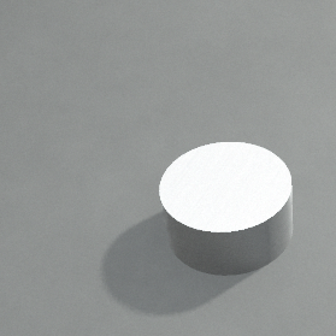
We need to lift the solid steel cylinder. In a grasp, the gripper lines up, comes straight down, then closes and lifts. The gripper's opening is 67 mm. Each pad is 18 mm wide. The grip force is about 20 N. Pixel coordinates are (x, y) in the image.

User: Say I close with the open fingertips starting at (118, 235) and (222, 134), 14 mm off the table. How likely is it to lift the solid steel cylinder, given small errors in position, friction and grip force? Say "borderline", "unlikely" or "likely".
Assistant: unlikely
